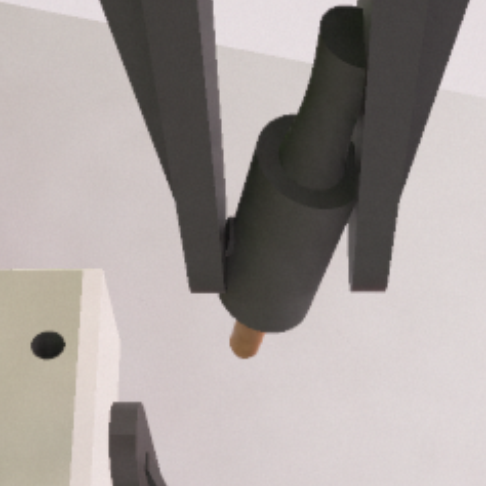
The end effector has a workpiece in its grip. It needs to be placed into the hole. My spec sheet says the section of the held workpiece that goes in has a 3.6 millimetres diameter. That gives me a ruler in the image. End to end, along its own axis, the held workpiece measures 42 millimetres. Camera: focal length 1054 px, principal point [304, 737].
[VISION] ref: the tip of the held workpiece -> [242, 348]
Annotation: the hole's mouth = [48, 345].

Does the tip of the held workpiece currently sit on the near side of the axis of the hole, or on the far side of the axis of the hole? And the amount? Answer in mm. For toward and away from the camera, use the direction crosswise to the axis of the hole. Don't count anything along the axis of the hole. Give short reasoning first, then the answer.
Leading end at [242, 348], hole at [48, 345]
Gap along the axis ≈ 2.1 mm
Pushed straight in, it lands at [243, 360]
Its miss has a component of 50.1 px to the near side
Scale that way ≈ 6.98 px/mm
Offset = 50.1 / 6.98 = 7.2 mm
=> 7.2 mm to the near side

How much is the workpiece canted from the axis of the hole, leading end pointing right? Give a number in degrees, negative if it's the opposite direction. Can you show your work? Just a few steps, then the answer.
Leading end at [242, 348]
30 mm back along its center line: [315, 151]
If it were straight, that would be at [226, 132]
The difference has a component of 83.7 px right
At about 10.85 px/mm, that's 83.7 / 10.85 = 7.7 mm
Its rear end leans asin(7.7 / 30) = 15° that way, so its leading end points left
=> -15

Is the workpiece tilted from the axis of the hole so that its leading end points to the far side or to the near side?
Far side

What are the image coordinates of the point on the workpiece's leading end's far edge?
[240, 339]

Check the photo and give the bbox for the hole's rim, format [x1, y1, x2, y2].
[30, 331, 65, 359]

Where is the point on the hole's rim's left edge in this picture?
[30, 348]

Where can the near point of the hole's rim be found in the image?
[50, 359]

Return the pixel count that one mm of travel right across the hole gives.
8.4

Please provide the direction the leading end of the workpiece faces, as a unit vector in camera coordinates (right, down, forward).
[-0.28, 0.26, 0.92]
